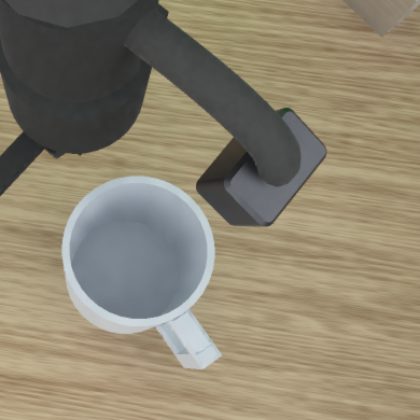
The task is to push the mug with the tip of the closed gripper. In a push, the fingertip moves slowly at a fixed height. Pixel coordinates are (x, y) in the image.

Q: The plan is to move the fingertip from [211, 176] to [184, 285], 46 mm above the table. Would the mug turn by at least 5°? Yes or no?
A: Yes
